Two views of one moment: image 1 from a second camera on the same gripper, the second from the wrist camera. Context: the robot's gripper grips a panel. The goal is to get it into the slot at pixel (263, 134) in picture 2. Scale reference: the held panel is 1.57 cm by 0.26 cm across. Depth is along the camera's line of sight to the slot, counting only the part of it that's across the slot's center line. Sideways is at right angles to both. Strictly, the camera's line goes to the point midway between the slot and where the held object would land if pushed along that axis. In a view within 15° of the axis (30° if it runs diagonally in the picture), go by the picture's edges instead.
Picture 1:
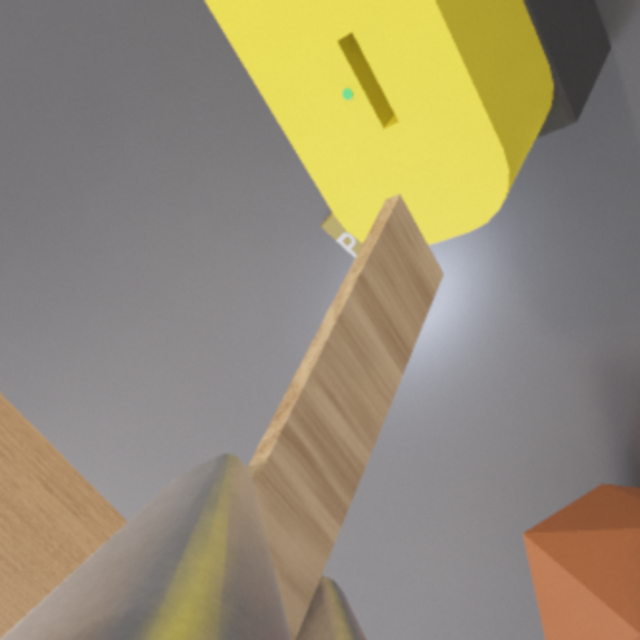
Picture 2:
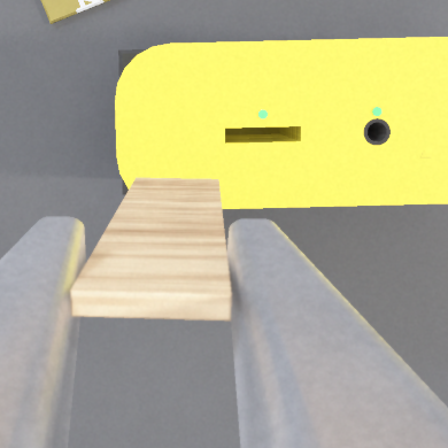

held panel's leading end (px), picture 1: (416, 236)
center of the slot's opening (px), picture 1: (368, 82)
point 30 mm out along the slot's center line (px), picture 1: (294, 174)
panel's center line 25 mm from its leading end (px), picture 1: (367, 342)
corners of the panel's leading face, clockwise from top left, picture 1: (386, 198), (400, 192), (444, 273), (430, 277)
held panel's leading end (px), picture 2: (177, 184)
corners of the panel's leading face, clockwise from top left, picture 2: (136, 177), (218, 178), (218, 192), (135, 190)
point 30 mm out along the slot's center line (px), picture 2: (285, 144)
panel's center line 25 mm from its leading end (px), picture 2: (171, 209)
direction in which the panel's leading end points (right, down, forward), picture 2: [0.06, -0.13, 0.99]
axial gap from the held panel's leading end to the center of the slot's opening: 22.1 mm
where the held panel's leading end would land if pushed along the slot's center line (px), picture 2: (174, 172)
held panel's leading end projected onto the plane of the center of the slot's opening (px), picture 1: (458, 165)

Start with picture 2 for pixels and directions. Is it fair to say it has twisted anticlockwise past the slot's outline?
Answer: No

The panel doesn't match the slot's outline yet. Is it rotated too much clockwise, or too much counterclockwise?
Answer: It's rotated too much clockwise.

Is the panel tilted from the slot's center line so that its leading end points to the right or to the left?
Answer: right

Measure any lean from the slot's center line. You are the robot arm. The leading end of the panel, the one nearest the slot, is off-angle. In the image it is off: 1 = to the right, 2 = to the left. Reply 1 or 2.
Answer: 1

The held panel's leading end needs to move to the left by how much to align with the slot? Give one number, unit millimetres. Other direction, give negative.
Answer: -19.1

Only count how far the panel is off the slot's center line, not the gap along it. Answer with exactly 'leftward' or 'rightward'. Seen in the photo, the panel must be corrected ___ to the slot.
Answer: rightward

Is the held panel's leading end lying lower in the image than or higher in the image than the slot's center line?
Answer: lower

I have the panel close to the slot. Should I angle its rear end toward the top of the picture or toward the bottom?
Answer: Top

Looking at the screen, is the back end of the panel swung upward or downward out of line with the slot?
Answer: downward
